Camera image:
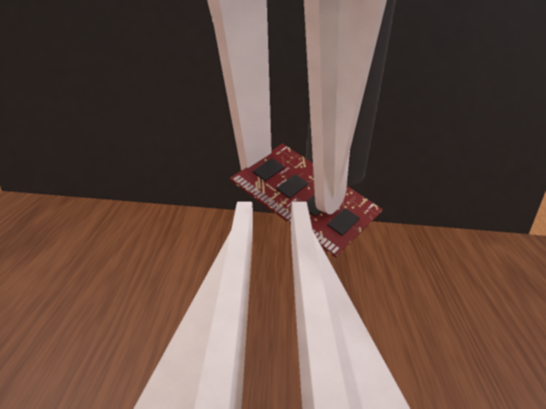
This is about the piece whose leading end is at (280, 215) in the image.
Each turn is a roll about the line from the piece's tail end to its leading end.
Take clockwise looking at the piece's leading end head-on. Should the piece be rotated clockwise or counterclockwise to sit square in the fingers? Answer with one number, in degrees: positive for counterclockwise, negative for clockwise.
17
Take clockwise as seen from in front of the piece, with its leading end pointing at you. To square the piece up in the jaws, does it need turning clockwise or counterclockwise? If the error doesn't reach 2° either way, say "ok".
Counterclockwise
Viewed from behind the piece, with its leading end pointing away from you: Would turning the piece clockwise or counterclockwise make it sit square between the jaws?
Clockwise
